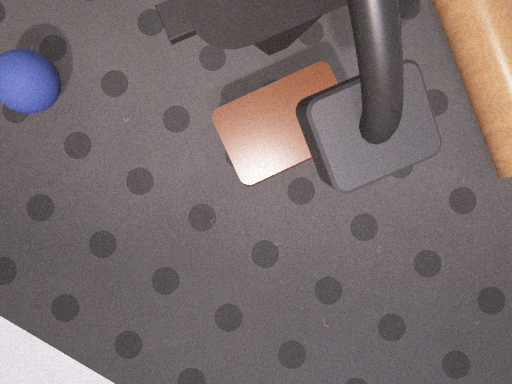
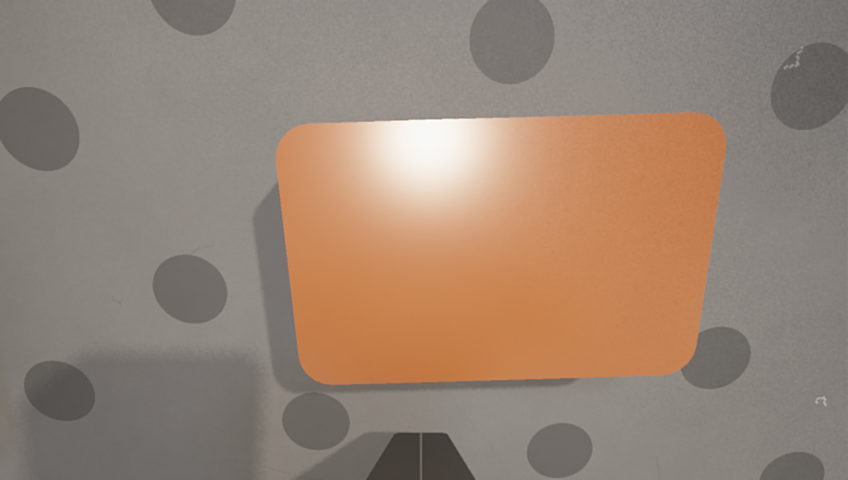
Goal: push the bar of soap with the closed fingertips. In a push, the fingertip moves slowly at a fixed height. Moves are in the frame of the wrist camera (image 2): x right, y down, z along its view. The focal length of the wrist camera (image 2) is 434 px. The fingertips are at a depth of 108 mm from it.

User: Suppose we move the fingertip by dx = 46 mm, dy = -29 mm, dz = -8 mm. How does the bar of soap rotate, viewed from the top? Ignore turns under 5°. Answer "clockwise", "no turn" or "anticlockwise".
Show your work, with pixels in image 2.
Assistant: The push goes from (420, 438) to (619, 327).
In image 2, it goes mostly right.
The center of mass is at (489, 243). Projected to the push's height, it's at (492, 247).
The push's line passes below the center of mass.
Pushing right, below the center of mass, turns it counterclockwise.
Answer: anticlockwise
